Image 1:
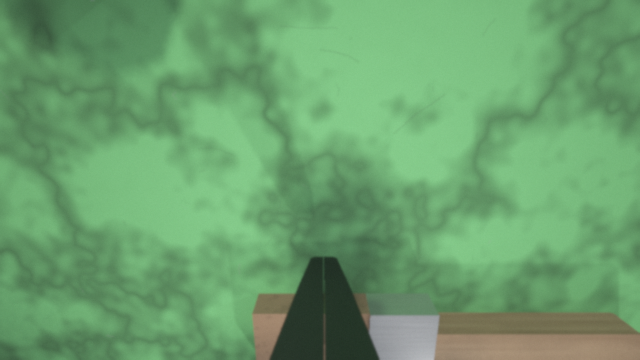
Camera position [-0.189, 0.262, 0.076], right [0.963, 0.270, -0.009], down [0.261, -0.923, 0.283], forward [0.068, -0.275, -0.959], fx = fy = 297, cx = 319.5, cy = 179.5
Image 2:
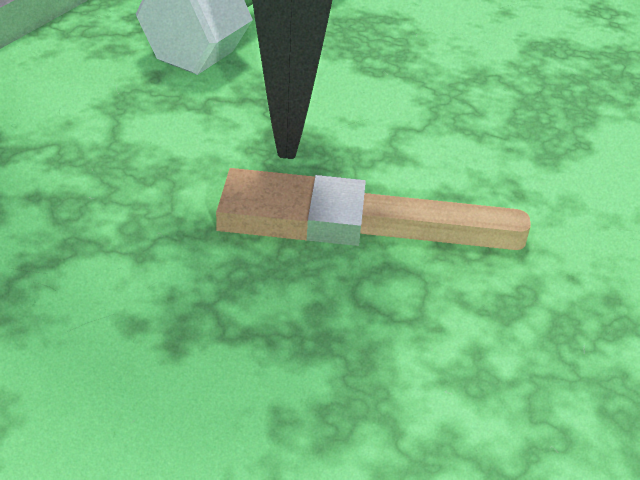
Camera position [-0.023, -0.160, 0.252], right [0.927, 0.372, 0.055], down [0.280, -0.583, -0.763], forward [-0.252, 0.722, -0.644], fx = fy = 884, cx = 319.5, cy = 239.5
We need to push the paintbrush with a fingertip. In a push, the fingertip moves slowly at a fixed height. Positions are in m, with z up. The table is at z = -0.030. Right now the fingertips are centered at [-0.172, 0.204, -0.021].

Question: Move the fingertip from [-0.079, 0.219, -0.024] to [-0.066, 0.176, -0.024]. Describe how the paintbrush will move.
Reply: It slides, and turns clockwise by about 20° (seen from above).
